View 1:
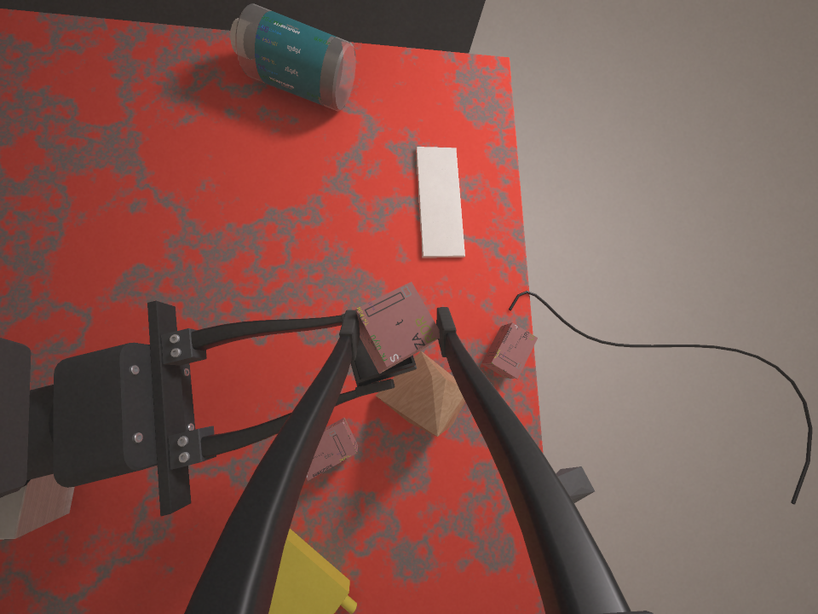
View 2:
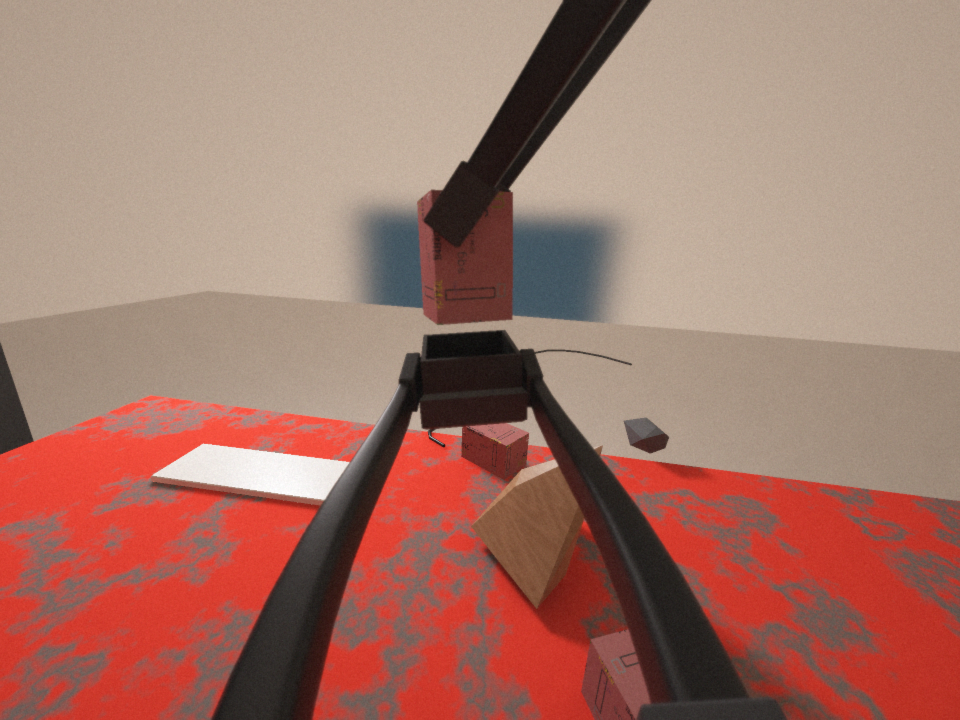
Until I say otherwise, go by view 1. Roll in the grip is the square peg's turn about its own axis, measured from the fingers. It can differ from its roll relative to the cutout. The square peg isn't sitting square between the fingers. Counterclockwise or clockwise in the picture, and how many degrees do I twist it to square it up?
Clockwise, 27°

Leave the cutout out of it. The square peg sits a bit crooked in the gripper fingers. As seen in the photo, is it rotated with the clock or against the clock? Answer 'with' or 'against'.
against

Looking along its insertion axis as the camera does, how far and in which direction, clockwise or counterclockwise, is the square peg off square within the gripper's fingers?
It's 27° counterclockwise off square in the fingers.

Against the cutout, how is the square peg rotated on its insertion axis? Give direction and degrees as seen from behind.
Anticlockwise 12°

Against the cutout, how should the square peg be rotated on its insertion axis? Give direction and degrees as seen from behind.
Clockwise 12°

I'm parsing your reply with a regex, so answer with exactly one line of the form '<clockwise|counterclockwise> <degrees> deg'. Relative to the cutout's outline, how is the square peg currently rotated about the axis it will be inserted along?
counterclockwise 12 deg

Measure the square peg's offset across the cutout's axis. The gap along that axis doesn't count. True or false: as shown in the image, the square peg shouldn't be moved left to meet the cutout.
False

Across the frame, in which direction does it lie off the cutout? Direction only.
right

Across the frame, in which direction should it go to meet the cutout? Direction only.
left

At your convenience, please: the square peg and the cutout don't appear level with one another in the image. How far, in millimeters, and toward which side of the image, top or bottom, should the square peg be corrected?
Toward the bottom, 1.8 mm

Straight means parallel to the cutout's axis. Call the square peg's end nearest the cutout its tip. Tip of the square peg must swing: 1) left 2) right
2

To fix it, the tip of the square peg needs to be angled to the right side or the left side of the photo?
It needs to be angled to the right side.
